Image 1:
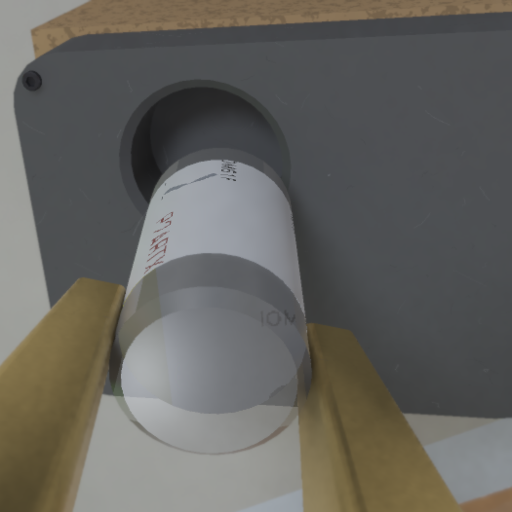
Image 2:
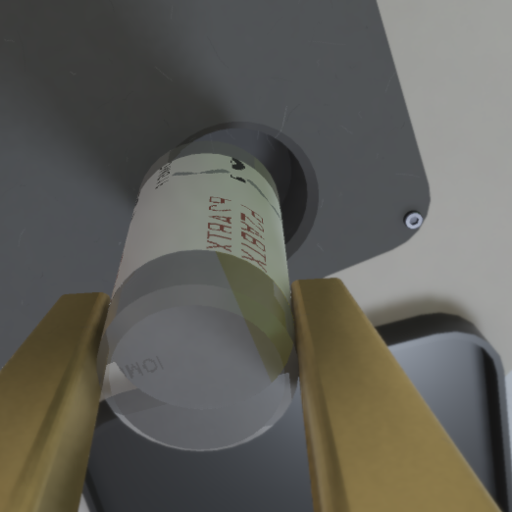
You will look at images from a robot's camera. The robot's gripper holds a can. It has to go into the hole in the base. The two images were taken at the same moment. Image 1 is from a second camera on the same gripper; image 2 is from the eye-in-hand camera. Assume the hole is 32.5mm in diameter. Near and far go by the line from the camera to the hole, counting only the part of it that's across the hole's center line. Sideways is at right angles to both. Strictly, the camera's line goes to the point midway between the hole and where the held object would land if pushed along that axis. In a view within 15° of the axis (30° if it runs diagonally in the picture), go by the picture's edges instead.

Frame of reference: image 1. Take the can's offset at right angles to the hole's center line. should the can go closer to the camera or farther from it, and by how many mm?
closer to the camera, 3 mm
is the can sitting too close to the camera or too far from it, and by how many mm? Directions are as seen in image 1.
too far from the camera, 3 mm
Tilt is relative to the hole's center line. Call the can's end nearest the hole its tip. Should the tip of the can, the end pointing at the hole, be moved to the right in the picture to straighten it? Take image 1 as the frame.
Yes
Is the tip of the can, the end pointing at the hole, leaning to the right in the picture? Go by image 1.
No
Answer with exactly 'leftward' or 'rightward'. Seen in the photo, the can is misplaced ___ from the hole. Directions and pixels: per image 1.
rightward
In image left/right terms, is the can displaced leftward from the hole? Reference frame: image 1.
No
